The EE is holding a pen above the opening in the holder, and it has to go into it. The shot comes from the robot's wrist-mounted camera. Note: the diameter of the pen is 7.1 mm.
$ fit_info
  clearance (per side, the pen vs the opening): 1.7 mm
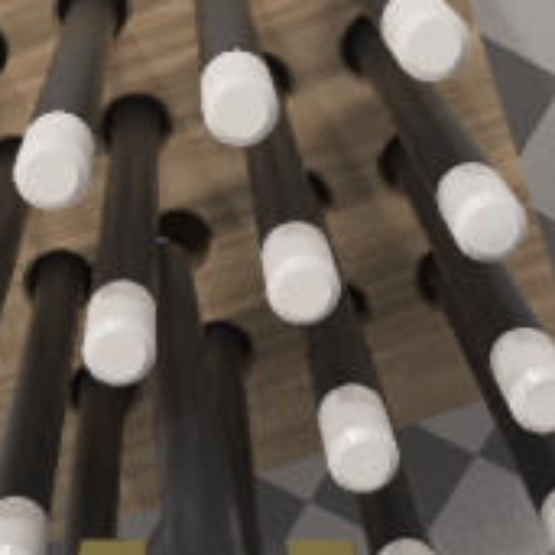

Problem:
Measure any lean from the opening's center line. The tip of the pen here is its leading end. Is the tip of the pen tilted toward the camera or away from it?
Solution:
away

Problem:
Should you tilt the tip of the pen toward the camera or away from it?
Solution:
toward

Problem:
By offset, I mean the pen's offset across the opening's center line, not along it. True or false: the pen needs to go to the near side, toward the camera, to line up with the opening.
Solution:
False

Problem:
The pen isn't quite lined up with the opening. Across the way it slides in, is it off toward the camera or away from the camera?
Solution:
toward

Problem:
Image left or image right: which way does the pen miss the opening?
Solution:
Image left

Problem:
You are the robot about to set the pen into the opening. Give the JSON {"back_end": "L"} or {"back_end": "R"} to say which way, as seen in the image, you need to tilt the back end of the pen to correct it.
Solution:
{"back_end": "L"}
